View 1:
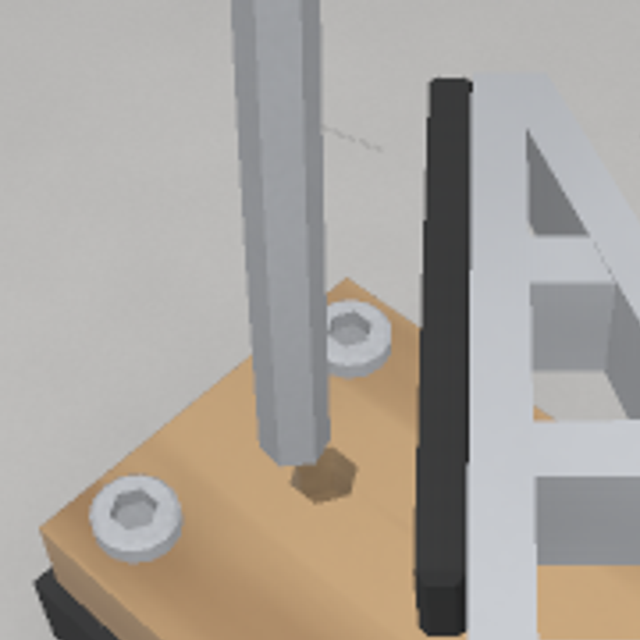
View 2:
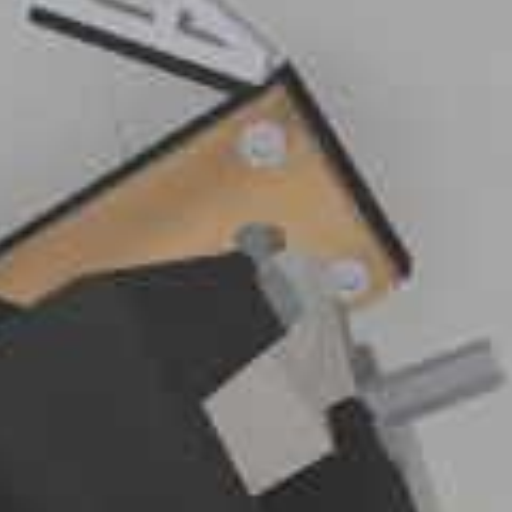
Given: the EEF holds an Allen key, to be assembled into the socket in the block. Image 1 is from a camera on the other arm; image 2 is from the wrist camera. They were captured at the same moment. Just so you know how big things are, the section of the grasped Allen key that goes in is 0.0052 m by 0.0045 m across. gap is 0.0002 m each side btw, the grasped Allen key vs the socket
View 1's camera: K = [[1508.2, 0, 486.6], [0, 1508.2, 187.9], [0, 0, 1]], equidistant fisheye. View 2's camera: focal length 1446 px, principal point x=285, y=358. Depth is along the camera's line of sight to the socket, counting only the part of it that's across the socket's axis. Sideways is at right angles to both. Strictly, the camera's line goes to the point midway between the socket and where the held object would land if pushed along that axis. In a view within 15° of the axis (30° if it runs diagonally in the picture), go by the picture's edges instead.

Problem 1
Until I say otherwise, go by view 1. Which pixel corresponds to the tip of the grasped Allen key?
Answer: x=295, y=445
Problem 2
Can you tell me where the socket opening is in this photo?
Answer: x=323, y=475
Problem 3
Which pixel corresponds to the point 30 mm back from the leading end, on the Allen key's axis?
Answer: x=278, y=95
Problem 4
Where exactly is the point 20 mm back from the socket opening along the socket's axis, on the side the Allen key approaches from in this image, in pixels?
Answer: x=314, y=308
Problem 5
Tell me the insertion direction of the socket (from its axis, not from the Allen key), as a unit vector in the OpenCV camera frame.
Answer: [-0.05, 0.70, 0.71]
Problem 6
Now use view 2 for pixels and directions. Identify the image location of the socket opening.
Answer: x=269, y=240
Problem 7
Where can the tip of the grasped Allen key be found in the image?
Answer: x=250, y=237
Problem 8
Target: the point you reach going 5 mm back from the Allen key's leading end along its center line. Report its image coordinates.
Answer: x=251, y=248
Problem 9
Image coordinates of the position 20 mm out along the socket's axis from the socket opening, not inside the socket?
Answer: x=254, y=278
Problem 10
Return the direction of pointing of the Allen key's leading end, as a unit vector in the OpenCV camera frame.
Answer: [-0.05, -0.38, 0.92]
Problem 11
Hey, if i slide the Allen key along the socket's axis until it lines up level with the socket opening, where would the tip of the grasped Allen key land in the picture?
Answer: x=256, y=224
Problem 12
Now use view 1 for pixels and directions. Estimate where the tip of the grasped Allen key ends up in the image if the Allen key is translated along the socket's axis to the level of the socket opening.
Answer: x=299, y=501
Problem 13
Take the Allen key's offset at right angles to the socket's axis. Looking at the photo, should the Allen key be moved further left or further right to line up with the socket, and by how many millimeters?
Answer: Further right, 2 mm
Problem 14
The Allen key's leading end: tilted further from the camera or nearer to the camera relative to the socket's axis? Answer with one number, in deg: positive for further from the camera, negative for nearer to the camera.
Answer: -9
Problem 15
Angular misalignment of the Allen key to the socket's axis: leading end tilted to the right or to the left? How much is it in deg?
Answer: Left, 1°
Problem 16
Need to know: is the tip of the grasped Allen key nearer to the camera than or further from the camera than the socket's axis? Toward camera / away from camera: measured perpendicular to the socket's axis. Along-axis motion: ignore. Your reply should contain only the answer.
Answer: Nearer
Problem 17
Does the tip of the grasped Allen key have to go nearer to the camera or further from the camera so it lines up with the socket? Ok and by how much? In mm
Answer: Further, 2 mm
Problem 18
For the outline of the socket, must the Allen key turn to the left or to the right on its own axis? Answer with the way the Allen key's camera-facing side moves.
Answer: Right
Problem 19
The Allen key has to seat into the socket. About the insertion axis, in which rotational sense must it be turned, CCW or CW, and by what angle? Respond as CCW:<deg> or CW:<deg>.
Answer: CCW:10
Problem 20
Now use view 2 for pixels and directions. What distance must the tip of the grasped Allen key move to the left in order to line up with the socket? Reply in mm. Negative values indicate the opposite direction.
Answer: -3
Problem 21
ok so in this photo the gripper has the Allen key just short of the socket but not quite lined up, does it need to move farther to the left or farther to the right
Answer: farther to the right
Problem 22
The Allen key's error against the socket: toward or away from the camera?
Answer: Toward
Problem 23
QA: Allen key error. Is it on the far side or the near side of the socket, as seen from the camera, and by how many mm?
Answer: Near side, 2 mm
